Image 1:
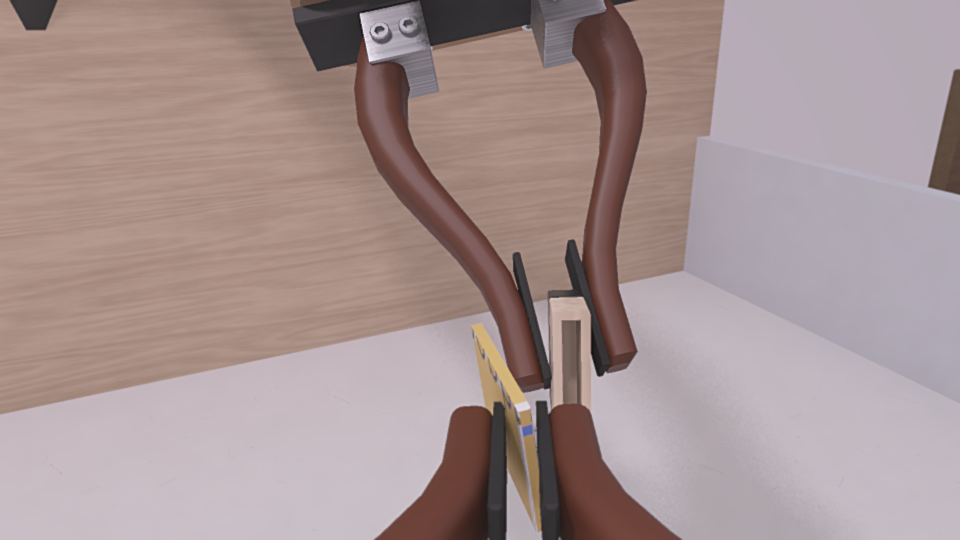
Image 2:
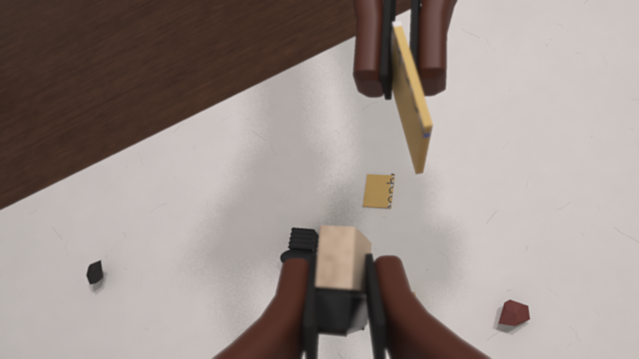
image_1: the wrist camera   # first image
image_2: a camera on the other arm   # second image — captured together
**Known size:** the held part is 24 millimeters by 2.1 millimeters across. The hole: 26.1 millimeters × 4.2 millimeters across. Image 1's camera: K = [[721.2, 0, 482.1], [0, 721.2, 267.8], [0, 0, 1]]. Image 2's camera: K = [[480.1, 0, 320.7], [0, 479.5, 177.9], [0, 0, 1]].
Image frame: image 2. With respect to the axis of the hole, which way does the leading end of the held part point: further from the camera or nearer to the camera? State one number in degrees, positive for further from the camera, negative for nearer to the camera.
-12

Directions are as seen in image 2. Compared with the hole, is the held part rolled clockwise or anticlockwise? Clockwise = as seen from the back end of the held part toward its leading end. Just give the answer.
Anticlockwise

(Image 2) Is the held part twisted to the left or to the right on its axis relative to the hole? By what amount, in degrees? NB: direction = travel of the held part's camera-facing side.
8° right

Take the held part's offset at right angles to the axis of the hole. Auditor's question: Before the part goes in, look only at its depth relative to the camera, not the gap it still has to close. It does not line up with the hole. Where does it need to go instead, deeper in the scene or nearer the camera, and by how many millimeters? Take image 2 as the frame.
Deeper in the scene, 9.2 mm

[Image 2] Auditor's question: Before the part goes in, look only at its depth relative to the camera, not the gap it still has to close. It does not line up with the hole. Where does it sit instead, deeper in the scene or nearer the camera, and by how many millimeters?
Nearer the camera, 9.2 mm

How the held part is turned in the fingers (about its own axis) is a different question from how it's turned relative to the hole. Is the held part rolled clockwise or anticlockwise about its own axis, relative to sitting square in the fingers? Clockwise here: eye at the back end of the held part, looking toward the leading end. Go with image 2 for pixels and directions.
Anticlockwise

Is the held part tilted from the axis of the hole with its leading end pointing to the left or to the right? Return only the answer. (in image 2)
Right

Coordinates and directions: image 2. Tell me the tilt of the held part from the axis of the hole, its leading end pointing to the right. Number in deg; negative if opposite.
15
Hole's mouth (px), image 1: [572, 376]
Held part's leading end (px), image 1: [485, 377]
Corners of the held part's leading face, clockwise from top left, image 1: [470, 325], [481, 322], [498, 426], [488, 428]
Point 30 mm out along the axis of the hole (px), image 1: [585, 430]
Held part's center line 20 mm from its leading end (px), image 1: [512, 431]
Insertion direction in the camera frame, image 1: [0.04, -0.19, 0.98]
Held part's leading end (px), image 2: [423, 152]
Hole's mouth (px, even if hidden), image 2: [348, 235]
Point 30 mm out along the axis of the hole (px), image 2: [355, 125]
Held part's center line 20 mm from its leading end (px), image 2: [404, 87]
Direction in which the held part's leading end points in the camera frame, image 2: [0.16, 0.88, -0.45]
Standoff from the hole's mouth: 20.1 mm
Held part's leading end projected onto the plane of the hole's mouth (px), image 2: [421, 234]
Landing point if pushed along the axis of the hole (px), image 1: [488, 347]

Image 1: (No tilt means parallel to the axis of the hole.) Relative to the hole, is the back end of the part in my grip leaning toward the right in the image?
Yes
